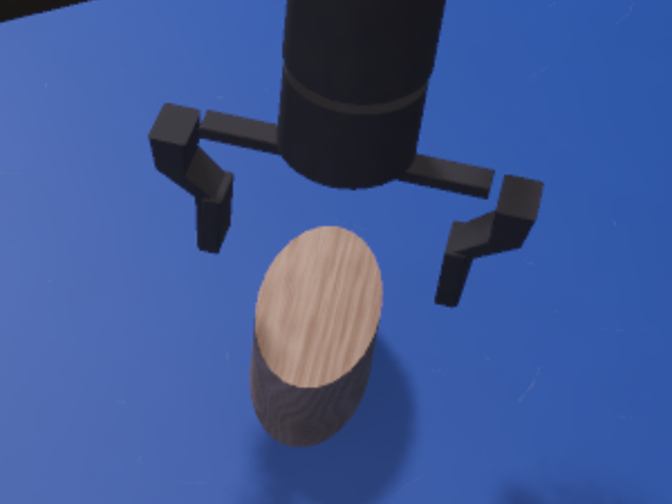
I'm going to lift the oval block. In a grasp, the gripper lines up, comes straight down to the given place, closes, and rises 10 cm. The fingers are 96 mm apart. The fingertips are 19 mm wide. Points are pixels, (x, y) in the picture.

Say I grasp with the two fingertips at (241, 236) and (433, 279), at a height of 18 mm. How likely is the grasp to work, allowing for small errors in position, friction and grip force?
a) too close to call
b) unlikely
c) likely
a
